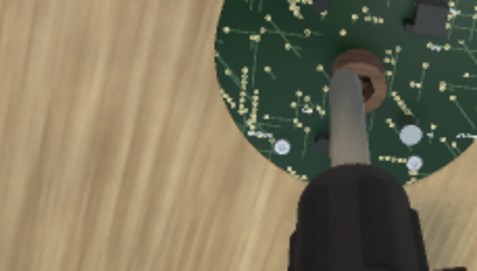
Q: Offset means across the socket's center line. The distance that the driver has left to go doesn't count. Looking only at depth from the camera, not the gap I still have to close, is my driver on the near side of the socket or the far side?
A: It's on the near side.

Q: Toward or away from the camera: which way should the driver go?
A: Away from the camera

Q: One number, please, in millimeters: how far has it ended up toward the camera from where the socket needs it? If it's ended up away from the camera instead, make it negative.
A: +6 mm

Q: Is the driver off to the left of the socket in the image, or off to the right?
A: It's off to the left.

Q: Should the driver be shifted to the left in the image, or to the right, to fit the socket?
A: It should be shifted to the right.

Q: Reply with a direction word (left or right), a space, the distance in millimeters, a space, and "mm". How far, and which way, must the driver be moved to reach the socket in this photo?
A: right 4 mm

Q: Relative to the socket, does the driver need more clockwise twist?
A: Yes.
